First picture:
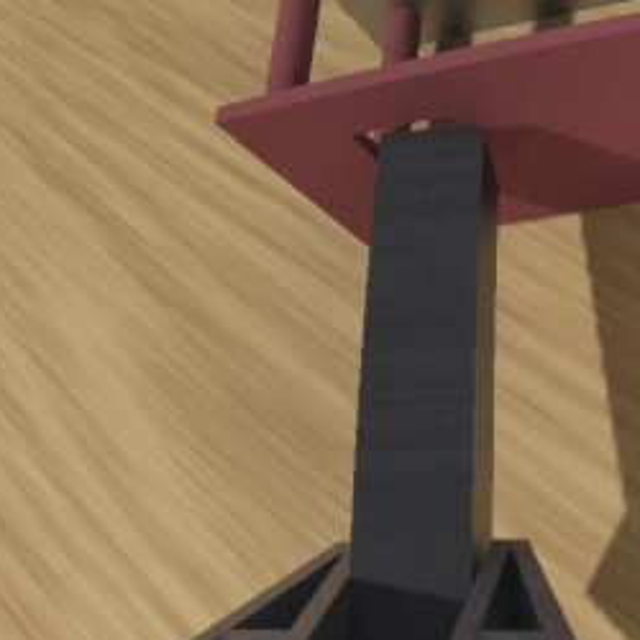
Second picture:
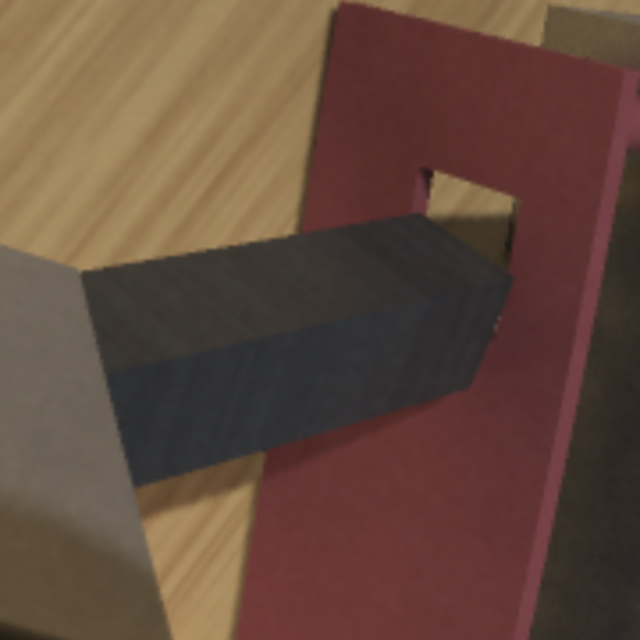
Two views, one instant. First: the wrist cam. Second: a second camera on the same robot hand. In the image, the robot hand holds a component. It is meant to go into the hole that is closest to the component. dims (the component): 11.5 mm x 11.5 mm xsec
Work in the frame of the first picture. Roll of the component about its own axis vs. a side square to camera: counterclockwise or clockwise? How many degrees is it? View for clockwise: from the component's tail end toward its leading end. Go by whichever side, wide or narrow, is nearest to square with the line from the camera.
Counterclockwise, 13°

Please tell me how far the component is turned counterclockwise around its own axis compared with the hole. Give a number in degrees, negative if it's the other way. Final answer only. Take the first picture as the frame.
-16

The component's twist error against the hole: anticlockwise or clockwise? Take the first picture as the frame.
The twist error is clockwise.

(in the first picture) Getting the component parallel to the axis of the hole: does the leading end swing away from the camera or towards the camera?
Towards

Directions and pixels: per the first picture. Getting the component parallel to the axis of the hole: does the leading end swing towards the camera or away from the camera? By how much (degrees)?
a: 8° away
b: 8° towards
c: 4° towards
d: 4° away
b

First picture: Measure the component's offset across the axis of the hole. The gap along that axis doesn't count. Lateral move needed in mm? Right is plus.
-1.8 mm

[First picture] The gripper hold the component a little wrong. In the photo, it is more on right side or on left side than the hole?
Right side

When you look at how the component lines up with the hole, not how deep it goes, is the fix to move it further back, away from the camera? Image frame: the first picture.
Yes
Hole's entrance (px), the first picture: [425, 151]
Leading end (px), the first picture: [441, 158]
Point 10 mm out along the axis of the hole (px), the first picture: [419, 229]
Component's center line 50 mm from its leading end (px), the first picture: [423, 590]
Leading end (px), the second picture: [447, 299]
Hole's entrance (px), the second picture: [456, 251]
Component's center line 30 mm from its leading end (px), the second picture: [203, 357]
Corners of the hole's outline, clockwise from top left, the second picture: [419, 165], [520, 199], [494, 340], [395, 299]
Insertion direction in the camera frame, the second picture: [0.73, 0.05, 0.68]
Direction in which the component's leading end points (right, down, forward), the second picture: [0.65, -0.04, 0.76]
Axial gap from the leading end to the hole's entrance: 2.9 mm
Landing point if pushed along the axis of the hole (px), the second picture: [470, 297]
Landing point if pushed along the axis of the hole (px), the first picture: [443, 135]

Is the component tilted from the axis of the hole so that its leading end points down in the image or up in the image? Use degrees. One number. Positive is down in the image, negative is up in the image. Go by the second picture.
-6
